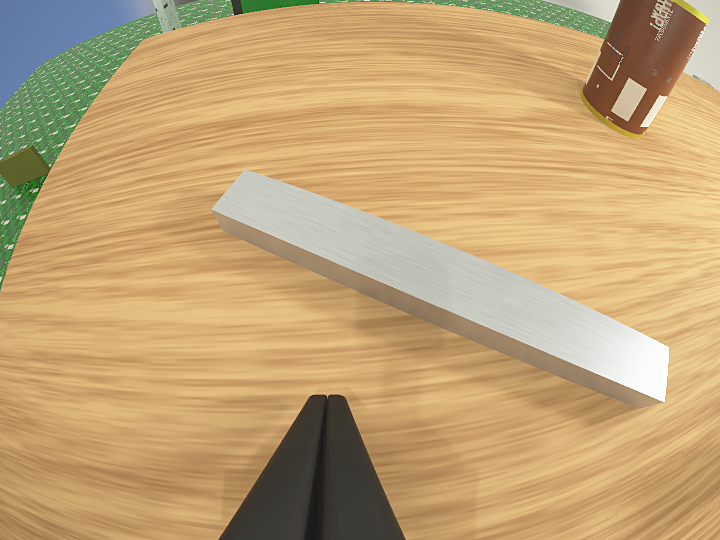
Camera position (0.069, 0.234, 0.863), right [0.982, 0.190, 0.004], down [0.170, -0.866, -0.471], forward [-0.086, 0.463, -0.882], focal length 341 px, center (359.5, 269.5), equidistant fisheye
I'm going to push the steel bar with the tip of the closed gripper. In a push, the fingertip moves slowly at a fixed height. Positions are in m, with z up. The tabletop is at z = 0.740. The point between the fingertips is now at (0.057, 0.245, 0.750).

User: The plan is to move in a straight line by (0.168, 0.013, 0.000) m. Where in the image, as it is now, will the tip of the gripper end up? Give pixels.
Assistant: (693, 396)

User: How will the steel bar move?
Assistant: It slides along with almost no turn.
